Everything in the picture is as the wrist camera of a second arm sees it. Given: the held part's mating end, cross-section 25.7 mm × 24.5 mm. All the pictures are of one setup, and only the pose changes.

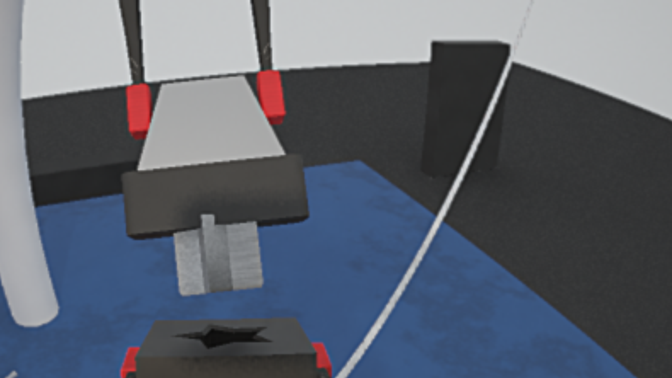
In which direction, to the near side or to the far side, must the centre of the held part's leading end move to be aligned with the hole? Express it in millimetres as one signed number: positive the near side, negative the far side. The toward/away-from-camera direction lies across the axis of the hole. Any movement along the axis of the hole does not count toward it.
10
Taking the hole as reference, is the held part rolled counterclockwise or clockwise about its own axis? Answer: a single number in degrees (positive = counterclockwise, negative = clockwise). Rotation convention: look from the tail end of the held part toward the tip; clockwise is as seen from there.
0.0
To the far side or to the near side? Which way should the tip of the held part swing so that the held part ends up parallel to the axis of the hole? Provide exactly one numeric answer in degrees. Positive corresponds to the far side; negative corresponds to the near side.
8.8
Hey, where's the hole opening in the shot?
[225, 335]

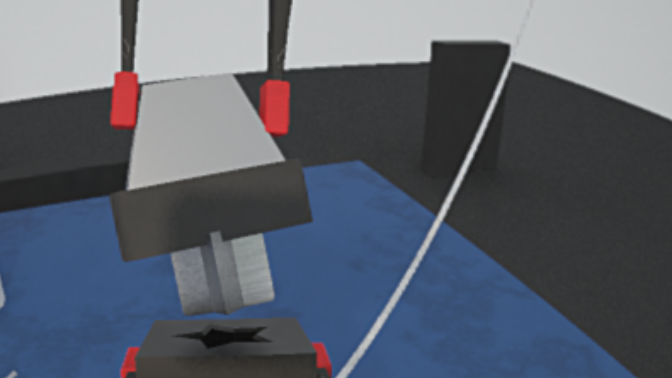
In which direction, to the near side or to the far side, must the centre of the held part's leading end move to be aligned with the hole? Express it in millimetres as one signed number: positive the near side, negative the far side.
2
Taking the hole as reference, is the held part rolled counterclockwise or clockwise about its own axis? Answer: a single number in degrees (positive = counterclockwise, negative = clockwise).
13.6
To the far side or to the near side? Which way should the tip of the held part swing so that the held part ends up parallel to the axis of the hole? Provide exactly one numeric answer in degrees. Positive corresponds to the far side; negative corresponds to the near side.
0.6
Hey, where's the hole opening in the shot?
[225, 335]

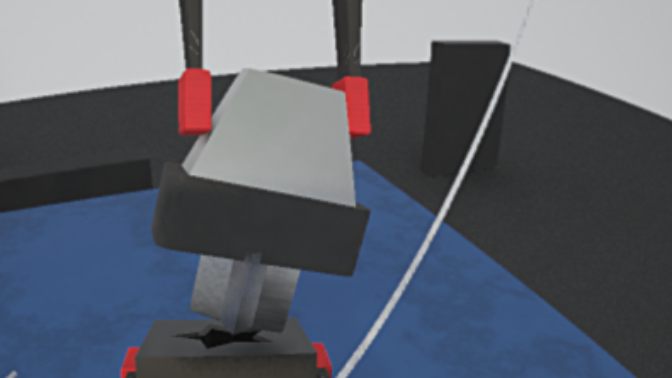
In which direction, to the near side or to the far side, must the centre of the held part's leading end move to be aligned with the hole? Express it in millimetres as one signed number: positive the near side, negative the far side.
-5
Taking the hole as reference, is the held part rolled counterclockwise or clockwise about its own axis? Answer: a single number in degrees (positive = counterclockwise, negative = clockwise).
12.3
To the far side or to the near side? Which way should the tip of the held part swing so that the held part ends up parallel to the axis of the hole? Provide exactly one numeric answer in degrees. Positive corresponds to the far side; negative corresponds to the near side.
-10.4
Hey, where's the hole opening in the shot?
[225, 335]

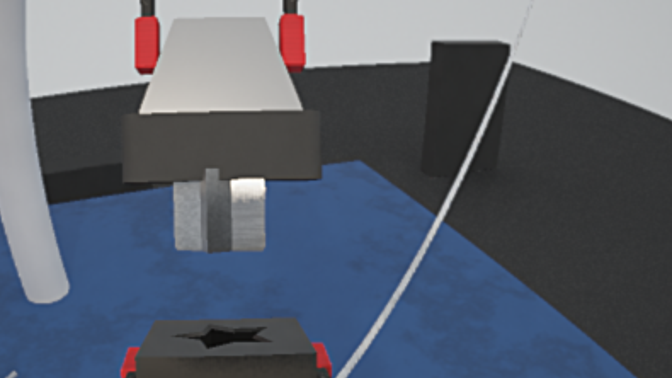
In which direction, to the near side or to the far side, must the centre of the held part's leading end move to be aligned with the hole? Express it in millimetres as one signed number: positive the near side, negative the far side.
0
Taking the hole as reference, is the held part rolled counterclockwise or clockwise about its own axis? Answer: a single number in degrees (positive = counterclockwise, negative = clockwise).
0.0
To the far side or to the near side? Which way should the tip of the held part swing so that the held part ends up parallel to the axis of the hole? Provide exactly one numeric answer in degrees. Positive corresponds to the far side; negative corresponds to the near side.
0.0
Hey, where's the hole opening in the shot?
[225, 335]
